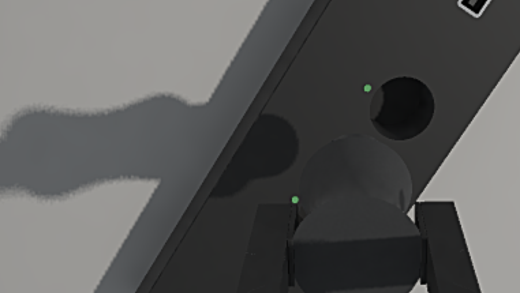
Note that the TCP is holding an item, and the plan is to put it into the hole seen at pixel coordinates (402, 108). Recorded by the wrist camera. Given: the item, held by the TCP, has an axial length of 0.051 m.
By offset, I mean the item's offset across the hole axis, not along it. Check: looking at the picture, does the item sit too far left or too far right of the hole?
Too far left

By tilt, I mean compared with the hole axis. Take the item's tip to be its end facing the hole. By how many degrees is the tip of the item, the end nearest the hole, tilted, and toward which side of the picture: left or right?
9° to the right

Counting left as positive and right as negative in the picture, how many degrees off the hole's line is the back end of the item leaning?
9°

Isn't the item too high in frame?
No

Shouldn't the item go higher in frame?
Yes

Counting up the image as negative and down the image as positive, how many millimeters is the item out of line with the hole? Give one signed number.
+7.3 mm
